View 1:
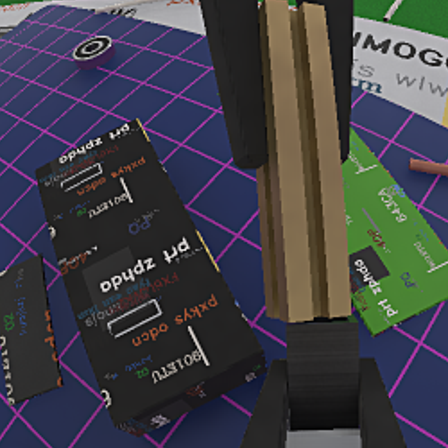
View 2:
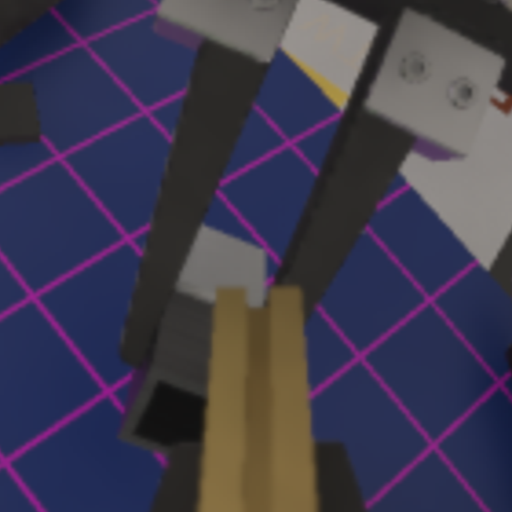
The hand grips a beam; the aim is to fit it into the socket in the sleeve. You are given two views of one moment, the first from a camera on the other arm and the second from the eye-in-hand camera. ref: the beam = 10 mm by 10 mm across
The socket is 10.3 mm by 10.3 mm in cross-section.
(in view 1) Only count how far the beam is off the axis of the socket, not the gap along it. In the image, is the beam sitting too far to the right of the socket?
No

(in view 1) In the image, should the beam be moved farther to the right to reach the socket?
Yes

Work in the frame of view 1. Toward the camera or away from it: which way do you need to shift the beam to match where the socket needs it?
Away

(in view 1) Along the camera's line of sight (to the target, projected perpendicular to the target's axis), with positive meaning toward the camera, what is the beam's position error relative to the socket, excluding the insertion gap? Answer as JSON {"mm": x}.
{"mm": 20.8}
